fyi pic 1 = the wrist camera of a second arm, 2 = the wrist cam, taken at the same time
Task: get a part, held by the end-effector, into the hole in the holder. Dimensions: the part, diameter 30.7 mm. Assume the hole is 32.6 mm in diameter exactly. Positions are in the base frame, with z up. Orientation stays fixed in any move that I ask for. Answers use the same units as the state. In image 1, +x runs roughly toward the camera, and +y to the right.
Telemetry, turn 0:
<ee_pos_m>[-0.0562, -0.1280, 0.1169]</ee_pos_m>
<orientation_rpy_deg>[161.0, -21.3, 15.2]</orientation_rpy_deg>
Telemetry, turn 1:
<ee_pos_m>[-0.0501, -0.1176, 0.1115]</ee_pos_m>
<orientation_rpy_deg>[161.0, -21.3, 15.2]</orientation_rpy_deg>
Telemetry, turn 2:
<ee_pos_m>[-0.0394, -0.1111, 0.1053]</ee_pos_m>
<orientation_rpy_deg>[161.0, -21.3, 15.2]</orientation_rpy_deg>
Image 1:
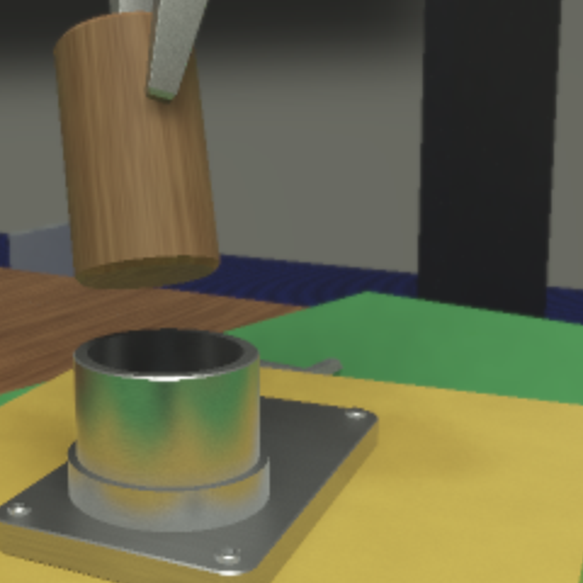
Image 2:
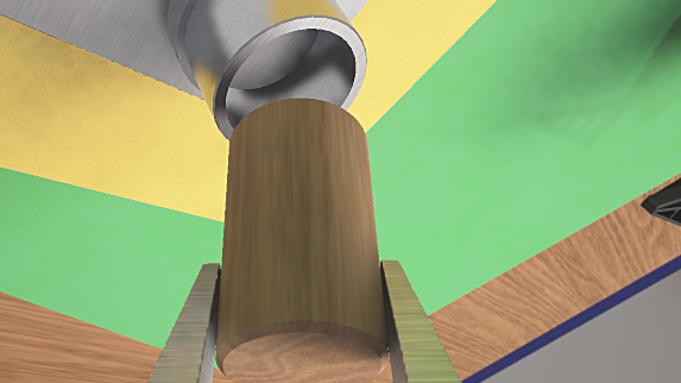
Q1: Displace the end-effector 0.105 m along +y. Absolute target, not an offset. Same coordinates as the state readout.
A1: [-0.0394, -0.0061, 0.1053]
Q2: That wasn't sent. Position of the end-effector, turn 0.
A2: [-0.0562, -0.1280, 0.1169]
